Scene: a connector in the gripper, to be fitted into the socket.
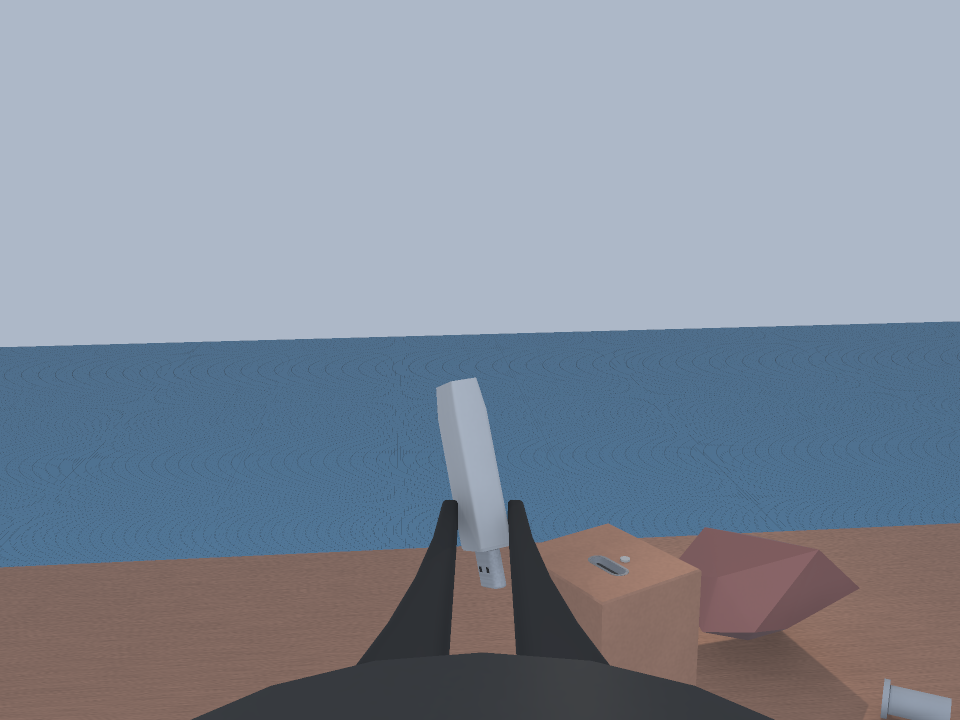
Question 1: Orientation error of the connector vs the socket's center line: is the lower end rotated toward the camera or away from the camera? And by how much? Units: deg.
toward, 18°
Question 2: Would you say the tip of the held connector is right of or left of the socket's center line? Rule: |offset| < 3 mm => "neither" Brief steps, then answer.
Lower end at (493, 586), socket at (608, 565)
Gap along the axis ≈ 2.3 mm
Pushed straight in, it lands at (493, 598)
Its miss has a component of 113.7 px left
Scale that way ≈ 5.33 px/mm
Offset = 113.7 / 5.33 = 21.3 mm
Answer: left
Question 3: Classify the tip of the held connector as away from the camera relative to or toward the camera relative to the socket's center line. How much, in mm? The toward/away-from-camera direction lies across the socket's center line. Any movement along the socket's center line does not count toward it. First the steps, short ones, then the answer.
Lower end at (493, 586), socket at (608, 565)
Gap along the axis ≈ 2.3 mm
Pushed straight in, it lands at (493, 598)
Its miss has a component of 35.4 px toward the camera
Scale that way ≈ 2.42 px/mm
Offset = 35.4 / 2.42 = 14.6 mm
Answer: toward, 14.6 mm
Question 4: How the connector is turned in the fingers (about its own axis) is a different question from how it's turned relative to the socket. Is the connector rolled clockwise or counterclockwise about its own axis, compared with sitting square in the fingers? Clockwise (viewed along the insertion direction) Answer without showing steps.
counterclockwise
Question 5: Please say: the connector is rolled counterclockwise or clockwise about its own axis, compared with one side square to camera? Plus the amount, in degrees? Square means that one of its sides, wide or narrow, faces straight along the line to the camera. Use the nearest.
counterclockwise, 20°
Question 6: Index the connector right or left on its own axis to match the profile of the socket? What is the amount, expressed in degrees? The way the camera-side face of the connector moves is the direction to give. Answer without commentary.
right, 10°
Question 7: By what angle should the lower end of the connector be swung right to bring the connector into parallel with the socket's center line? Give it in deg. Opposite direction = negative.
-12
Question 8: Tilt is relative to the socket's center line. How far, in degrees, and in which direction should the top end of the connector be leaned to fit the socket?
12° to the right
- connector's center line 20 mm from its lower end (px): (473, 477)
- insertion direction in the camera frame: [0.01, 0.97, 0.23]
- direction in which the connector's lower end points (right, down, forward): [0.19, 0.98, -0.09]
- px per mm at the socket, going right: 5.2
